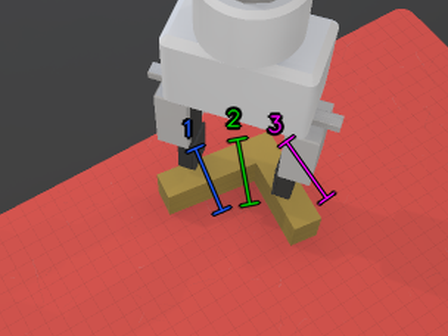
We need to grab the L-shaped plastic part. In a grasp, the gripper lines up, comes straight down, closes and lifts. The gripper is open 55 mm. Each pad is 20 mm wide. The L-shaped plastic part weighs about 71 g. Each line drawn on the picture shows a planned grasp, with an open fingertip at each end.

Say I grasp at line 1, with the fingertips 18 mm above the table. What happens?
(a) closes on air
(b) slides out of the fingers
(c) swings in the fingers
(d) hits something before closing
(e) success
e
